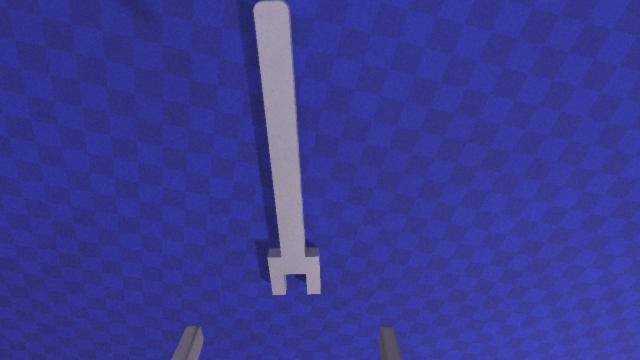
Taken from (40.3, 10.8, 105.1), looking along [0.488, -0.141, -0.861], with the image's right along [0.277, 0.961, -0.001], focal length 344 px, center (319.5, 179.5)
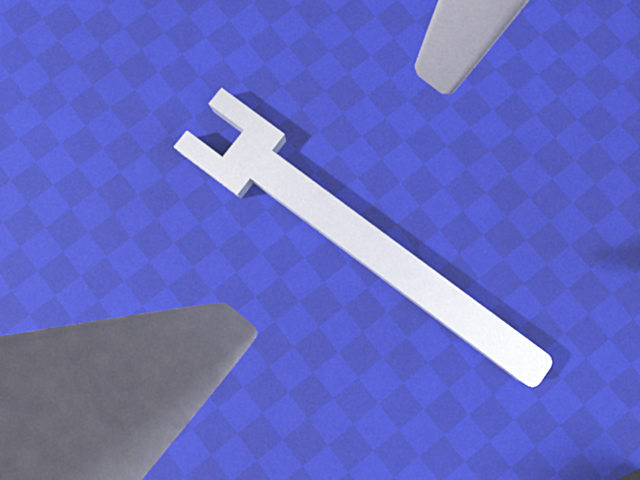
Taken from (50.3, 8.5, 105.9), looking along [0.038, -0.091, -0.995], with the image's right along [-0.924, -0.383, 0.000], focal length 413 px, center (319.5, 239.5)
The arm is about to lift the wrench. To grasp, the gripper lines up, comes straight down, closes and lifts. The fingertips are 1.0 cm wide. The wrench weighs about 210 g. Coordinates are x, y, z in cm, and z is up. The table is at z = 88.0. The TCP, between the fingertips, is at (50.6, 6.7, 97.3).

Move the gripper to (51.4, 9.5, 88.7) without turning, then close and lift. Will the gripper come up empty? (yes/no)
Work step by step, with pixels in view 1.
Open fingertips: (296, 199) and (407, 199)
Their height above the table: 0.7 cm
Way in: a finger hits the wrench at (296, 206).
Answer: yes

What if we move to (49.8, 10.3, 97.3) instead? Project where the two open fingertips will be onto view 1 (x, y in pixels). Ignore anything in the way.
(291, 299) and (482, 299)

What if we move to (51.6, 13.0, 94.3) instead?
(370, 258) and (521, 258)

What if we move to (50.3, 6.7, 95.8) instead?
(209, 295) and (372, 295)
